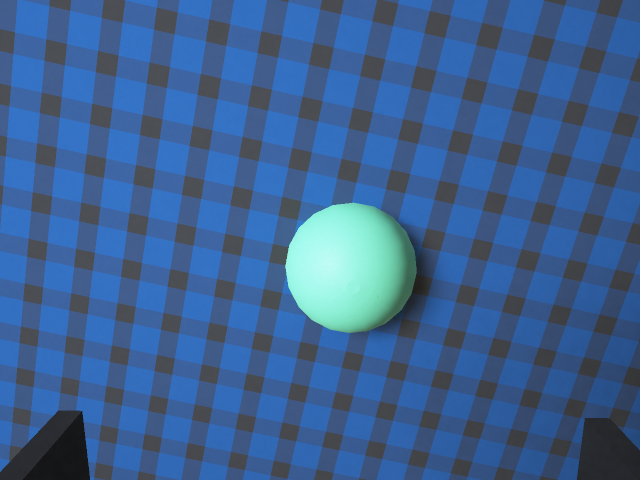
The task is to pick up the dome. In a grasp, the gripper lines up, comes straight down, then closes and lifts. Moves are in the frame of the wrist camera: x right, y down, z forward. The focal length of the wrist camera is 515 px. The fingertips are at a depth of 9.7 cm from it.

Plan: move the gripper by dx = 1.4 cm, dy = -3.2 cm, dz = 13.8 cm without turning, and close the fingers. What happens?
It slips out of the fingers as they lift.
